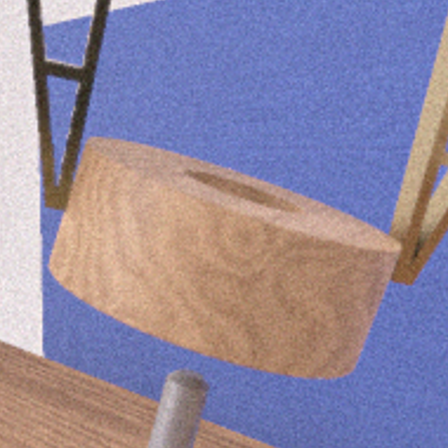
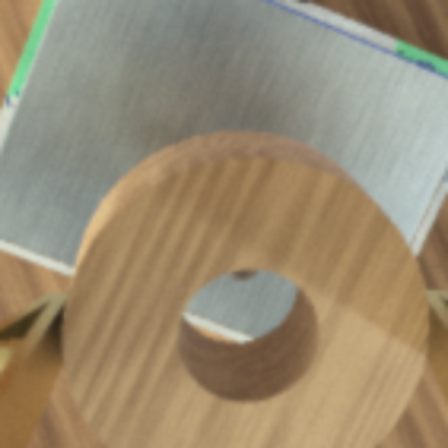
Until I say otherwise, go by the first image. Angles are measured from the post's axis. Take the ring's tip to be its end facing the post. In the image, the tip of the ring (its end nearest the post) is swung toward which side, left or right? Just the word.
left
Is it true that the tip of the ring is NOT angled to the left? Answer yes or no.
no
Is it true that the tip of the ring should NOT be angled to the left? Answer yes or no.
yes
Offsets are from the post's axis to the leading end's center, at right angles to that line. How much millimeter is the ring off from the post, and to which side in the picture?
0.8 mm to the left
